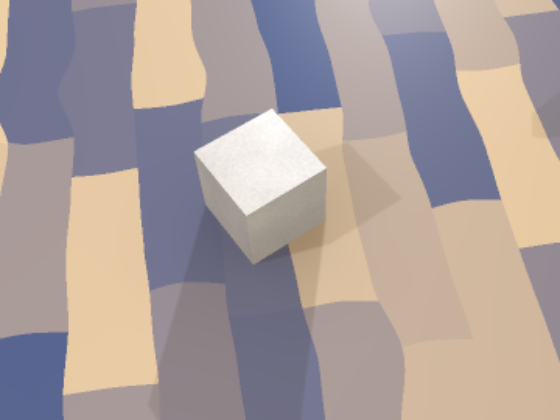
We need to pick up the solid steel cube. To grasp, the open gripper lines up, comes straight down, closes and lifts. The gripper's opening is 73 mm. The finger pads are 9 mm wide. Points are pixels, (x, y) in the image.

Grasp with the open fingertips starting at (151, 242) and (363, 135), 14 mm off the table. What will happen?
It's held firmly, and lifts cleanly.
